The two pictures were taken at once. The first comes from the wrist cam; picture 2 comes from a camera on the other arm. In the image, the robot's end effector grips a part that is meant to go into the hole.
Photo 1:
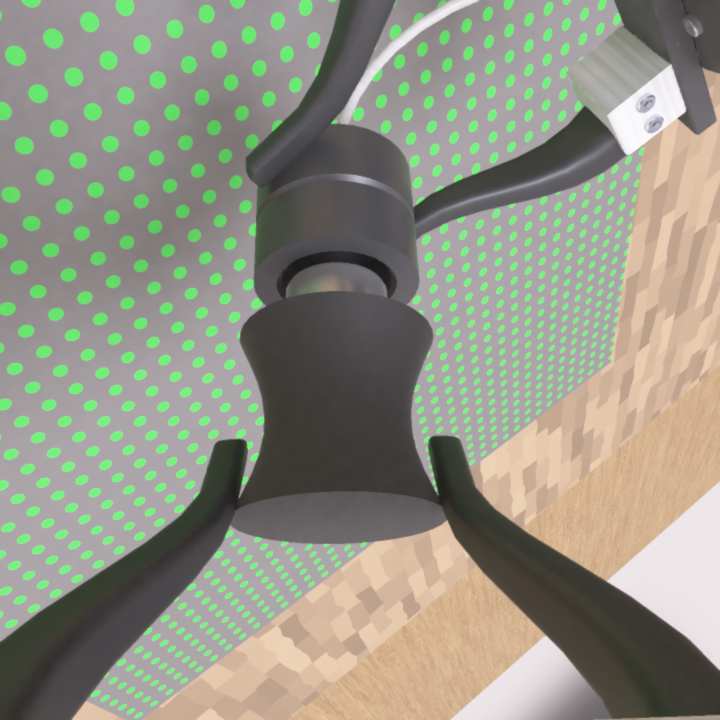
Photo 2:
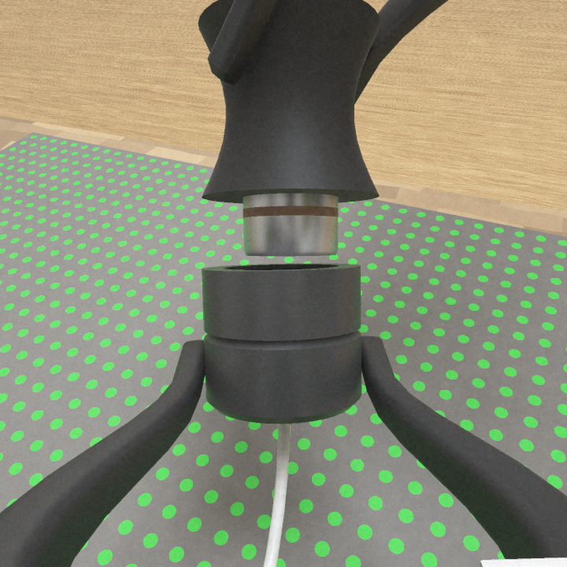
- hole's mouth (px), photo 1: (337, 286)
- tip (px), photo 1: (336, 290)
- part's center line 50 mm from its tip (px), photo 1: (339, 510)
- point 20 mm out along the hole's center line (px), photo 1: (338, 364)
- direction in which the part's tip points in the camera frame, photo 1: [-0.03, -0.89, 0.45]
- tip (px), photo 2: (290, 255)
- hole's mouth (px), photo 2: (281, 266)
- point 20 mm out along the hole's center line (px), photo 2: (279, 183)
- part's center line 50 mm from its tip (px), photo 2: (289, 38)
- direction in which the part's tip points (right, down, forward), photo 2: [0.01, 1.00, 0.08]
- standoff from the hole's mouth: 2.8 mm
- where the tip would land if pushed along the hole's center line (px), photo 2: (291, 266)
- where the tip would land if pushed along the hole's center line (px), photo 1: (336, 279)
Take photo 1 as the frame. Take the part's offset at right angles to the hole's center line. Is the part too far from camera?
No
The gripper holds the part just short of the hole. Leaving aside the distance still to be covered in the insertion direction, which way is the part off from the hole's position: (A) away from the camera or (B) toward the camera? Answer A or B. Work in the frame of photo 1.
B
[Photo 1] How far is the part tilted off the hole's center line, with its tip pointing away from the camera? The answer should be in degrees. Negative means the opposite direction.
1
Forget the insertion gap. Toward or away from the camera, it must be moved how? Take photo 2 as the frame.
Away from the camera
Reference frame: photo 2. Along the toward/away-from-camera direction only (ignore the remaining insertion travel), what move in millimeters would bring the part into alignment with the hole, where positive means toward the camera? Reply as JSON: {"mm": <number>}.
{"mm": -1.5}
